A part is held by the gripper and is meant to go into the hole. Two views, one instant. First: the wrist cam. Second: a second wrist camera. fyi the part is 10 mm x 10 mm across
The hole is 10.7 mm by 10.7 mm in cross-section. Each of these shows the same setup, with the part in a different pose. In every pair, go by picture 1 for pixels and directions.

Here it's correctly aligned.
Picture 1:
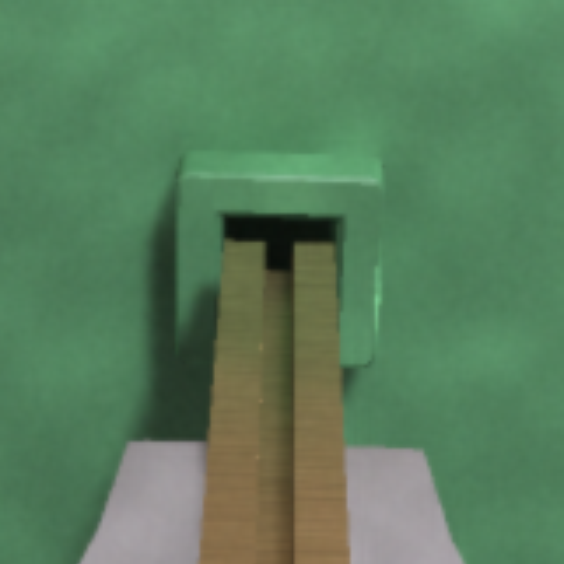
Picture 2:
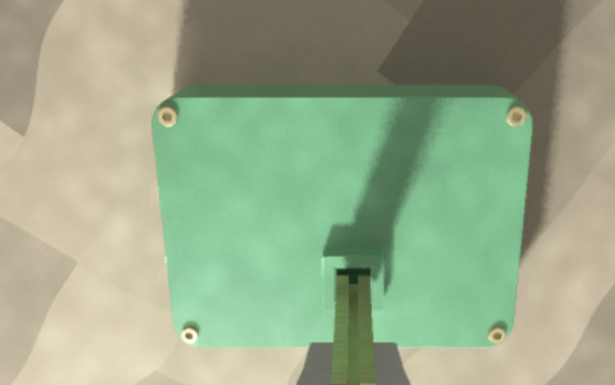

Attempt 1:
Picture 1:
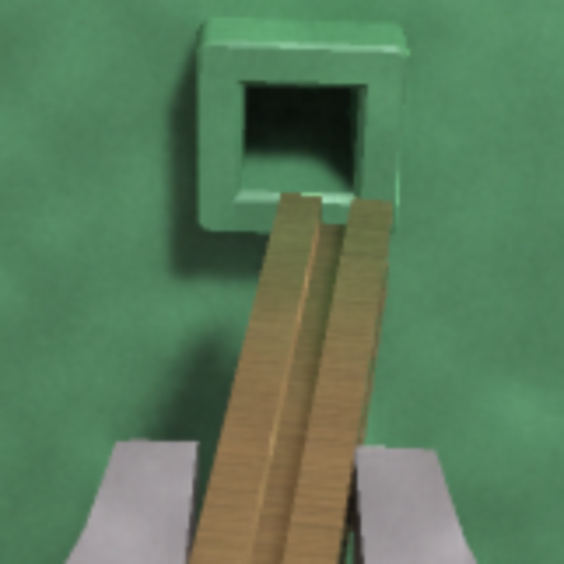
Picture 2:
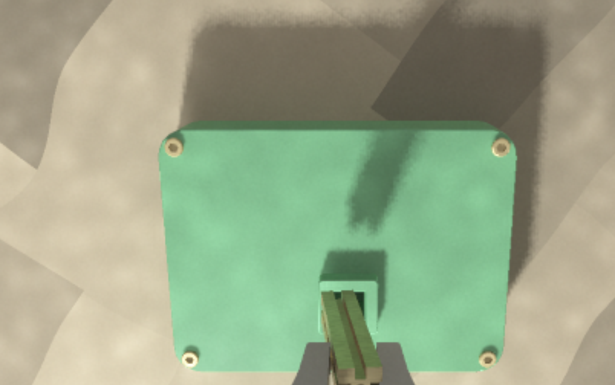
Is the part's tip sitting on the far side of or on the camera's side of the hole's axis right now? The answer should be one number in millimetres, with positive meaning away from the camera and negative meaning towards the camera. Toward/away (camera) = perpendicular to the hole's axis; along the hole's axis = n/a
5.2
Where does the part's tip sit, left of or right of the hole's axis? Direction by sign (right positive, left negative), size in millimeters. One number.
3.1
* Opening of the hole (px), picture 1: (299, 143)
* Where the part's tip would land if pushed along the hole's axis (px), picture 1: (332, 194)

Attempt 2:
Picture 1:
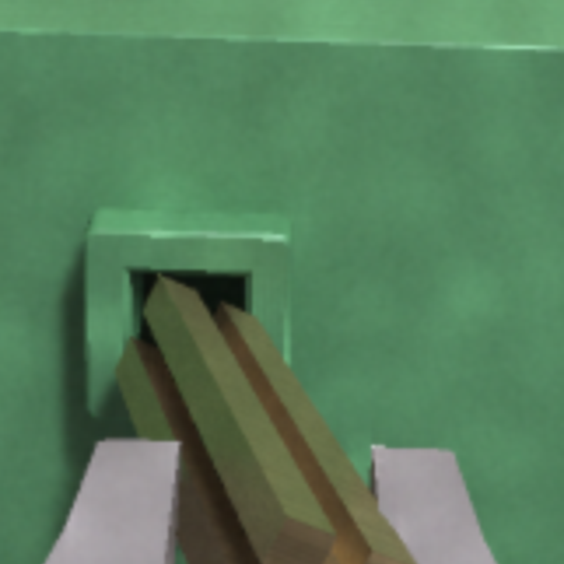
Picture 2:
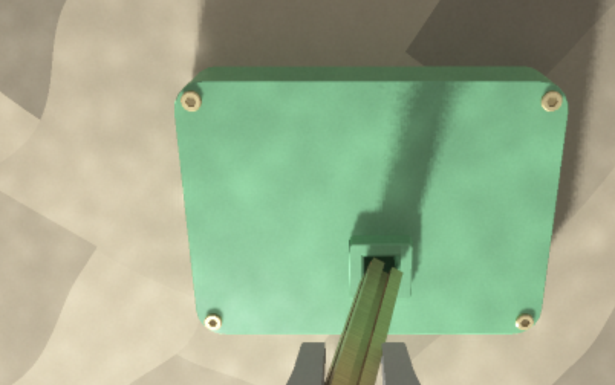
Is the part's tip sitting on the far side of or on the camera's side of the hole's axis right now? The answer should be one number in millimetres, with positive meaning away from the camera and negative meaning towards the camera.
0.1
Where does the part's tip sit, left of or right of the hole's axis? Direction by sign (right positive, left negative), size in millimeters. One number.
0.0
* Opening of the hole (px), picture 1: (187, 330)
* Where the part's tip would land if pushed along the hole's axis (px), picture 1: (187, 331)

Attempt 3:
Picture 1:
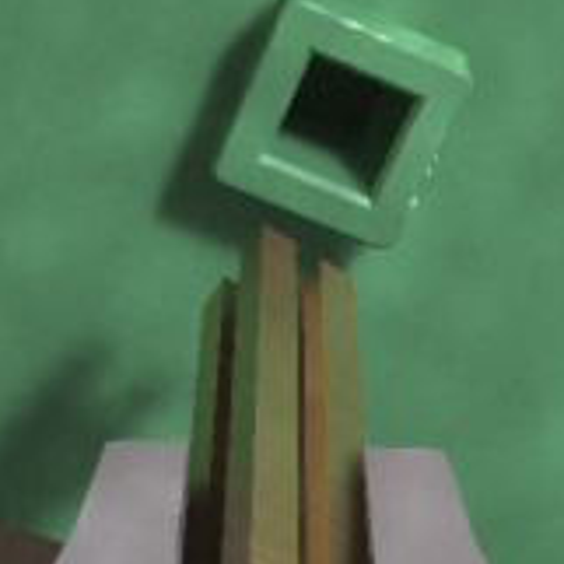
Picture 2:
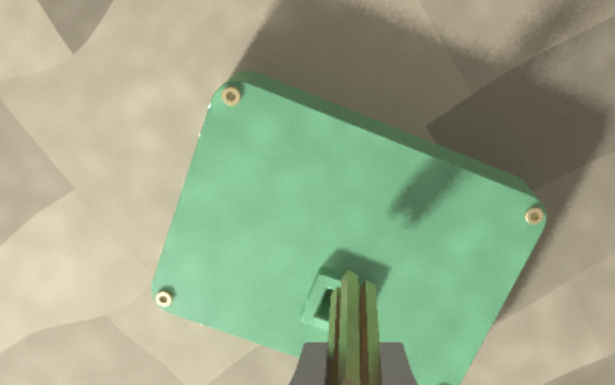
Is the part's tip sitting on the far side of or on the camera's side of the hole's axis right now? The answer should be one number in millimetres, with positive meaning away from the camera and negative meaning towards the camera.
11.5
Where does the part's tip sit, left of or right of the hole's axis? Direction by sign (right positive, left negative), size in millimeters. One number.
-6.1
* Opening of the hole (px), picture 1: (340, 129)
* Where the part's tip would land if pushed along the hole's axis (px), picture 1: (279, 244)

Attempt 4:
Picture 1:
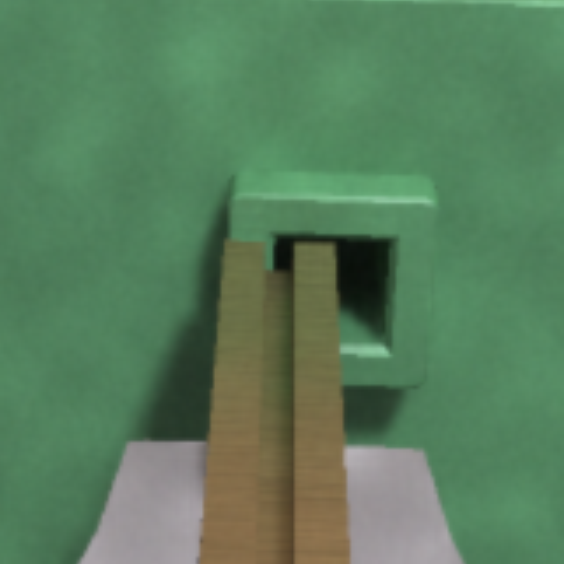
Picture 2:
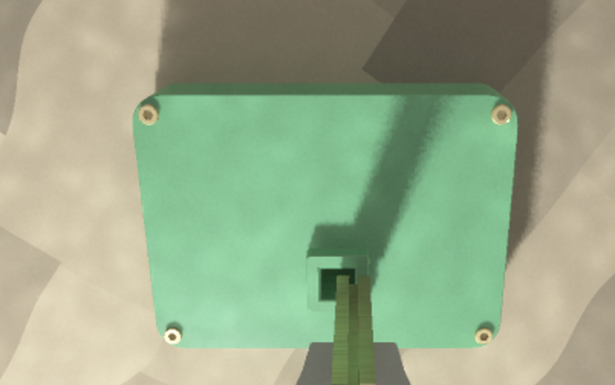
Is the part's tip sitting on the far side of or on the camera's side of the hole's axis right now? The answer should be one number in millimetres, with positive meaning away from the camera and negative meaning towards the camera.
-1.2
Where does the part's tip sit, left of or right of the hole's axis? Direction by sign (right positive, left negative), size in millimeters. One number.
-4.8
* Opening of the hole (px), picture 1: (329, 295)
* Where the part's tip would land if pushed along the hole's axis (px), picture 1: (277, 283)
